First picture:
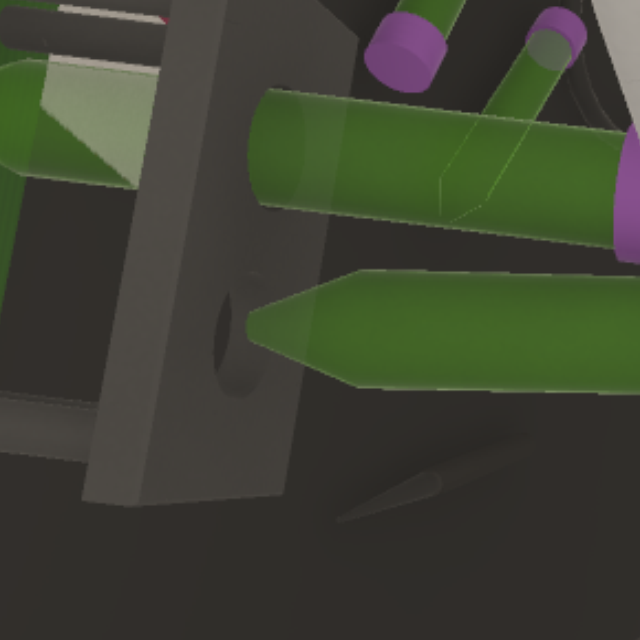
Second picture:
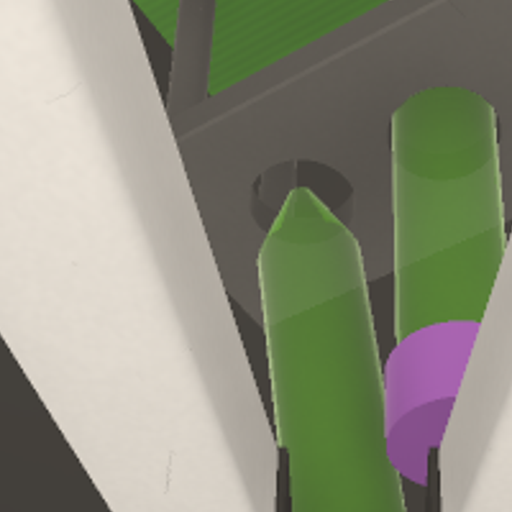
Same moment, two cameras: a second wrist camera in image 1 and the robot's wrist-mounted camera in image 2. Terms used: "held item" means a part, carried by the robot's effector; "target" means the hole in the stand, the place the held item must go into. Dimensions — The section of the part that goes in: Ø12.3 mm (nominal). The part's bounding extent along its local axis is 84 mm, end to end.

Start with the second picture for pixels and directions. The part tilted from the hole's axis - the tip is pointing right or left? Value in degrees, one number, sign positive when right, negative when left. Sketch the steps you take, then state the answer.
Tip at (300, 197)
30 mm back along its center line: (326, 379)
If it were straight, that would be at (294, 382)
The difference has a component of 32.4 px right
At about 9.06 px/mm, that's 32.4 / 9.06 = 3.6 mm
Its tail end leans asin(3.6 / 30) = 7° that way, so its tip points left
Final answer: -7

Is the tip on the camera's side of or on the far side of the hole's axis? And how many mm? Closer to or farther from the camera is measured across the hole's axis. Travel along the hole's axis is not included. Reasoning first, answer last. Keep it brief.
The second picture: tip at (300, 197), hole at (302, 203)
The first picture: tip at (251, 326), hole at (246, 335)
Let g be the gap along the axis, d the offset away from the second picture's camera, and s the offset to the right in the second picture
s ≈ -0.2 mm
In the second picture it looks -0.7 mm out along the axis: 0.66 g + 0.75 d = -0.7
In the first picture it looks 0.4 mm out along the axis: 0.91 g + 0.34 d + 0.25 s = 0.4
Solving: g = 1.3 mm, d = -2.0 mm
Final answer: 2.0 mm to the camera's side
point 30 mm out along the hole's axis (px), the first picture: (533, 371)
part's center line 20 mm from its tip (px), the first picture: (450, 330)
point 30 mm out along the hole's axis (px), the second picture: (296, 386)
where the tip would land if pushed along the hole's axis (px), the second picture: (300, 190)
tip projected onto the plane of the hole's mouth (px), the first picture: (239, 324)
